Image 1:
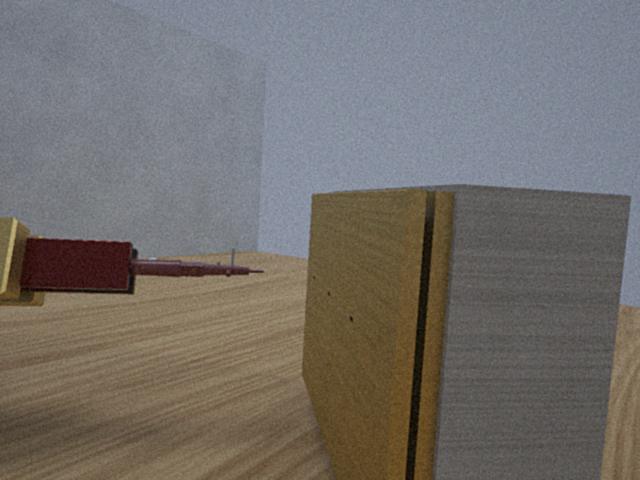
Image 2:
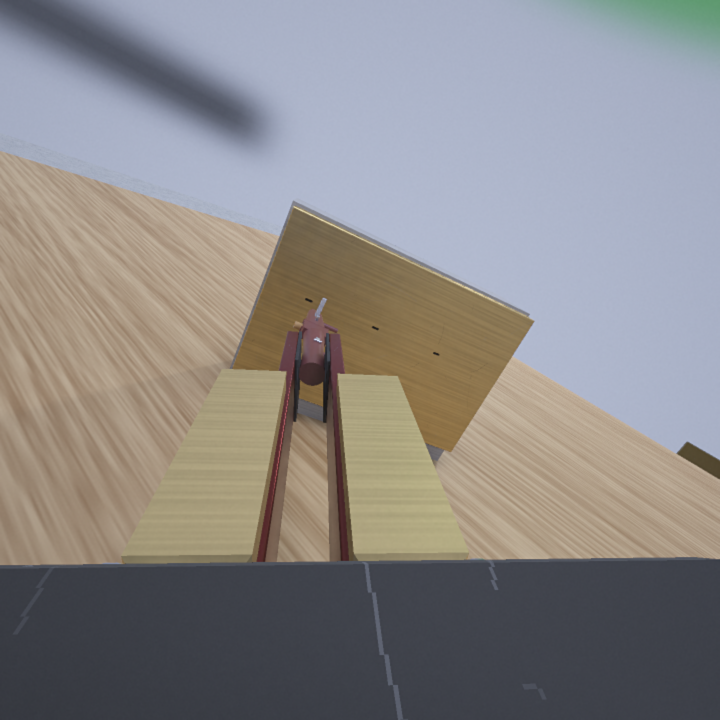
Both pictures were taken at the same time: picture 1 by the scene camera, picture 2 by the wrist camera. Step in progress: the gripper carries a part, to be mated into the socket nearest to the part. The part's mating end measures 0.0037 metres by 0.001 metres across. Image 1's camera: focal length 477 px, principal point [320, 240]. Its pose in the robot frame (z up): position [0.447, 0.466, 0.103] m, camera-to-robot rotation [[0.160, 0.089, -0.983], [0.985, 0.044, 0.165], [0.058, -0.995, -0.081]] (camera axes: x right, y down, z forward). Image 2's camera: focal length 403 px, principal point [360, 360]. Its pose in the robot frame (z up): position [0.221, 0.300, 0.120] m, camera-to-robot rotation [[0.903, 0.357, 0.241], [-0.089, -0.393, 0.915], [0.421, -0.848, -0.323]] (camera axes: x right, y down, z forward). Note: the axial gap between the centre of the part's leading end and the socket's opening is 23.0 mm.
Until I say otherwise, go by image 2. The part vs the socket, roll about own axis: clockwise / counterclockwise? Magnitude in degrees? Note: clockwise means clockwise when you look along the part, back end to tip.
Unclear from this view: probably between 23° clockwise and 8° counterclockwise. A closer look or another angle would help.
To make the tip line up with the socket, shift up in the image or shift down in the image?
down
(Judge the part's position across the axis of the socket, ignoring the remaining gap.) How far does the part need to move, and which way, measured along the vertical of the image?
1.1 mm toward the bottom
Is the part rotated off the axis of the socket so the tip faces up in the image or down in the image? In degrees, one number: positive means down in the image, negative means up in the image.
0
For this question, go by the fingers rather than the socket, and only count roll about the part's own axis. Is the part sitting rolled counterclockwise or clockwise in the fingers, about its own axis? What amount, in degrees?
Can't tell exactly from this view: somewhere between 33° clockwise and 2° clockwise. I'd look again from closer, or from another side.
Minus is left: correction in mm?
-3.4 mm
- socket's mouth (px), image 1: [314, 277]
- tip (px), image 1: [263, 271]
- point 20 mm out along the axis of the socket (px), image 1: [269, 276]
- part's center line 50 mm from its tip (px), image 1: [144, 267]
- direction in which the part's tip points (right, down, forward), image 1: [0.99, 0.04, 0.16]
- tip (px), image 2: [315, 311]
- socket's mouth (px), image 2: [308, 300]
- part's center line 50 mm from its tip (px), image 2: [313, 352]
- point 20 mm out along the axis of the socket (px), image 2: [307, 311]
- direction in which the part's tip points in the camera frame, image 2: [-0.09, -0.39, 0.92]
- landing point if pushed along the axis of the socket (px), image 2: [315, 298]
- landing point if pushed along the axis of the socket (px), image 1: [315, 273]
